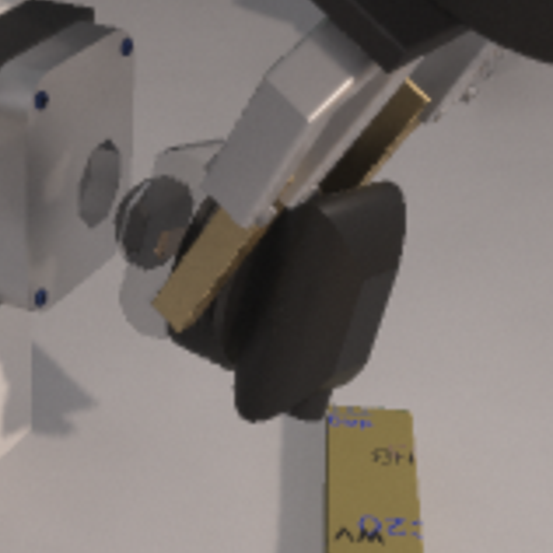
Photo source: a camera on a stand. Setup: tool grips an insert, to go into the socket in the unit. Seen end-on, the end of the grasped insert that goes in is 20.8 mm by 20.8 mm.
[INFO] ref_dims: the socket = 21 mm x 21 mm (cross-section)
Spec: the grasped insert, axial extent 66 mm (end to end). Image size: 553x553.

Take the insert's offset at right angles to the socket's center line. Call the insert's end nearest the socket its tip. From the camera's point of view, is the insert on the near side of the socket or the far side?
The near side.
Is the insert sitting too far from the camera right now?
No
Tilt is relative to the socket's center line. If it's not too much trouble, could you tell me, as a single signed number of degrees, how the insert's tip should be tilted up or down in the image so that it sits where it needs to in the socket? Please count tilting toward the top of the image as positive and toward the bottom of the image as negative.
-10°
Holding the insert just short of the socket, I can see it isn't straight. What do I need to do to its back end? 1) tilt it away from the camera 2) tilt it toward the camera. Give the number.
1
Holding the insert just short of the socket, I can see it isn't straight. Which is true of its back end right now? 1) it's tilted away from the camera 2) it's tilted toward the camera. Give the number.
2
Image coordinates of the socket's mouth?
[100, 184]
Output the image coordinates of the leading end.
[128, 209]
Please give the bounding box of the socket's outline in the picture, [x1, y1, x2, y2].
[79, 139, 120, 227]
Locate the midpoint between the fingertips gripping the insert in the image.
[239, 270]
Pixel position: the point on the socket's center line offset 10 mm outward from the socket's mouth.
[136, 192]
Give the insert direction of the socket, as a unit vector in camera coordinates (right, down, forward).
[-0.88, -0.23, 0.42]
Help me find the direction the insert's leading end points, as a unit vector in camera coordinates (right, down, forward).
[-0.78, -0.39, 0.48]
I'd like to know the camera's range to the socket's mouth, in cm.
42.5 cm
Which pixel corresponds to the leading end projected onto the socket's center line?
[139, 193]
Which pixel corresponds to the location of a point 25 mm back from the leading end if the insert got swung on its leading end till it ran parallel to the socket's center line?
[224, 232]
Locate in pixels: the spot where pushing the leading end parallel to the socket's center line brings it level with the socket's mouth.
[88, 200]
